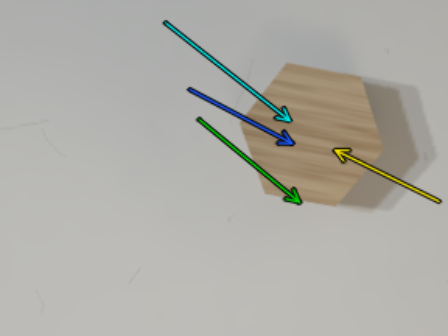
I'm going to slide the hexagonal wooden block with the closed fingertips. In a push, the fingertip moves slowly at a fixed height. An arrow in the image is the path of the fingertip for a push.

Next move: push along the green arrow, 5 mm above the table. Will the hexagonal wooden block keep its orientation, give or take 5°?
No.
